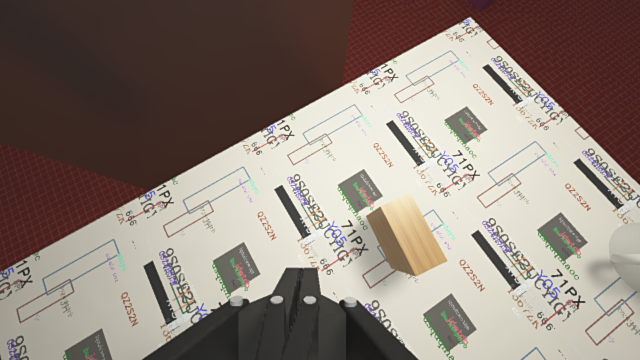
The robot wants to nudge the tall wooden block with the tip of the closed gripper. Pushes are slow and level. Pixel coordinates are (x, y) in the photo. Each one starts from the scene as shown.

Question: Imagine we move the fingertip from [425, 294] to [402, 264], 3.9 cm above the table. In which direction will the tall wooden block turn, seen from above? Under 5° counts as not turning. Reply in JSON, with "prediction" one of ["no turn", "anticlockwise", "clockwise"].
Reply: {"prediction": "clockwise"}

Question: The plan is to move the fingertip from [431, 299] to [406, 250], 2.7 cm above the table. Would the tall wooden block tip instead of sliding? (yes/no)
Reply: no
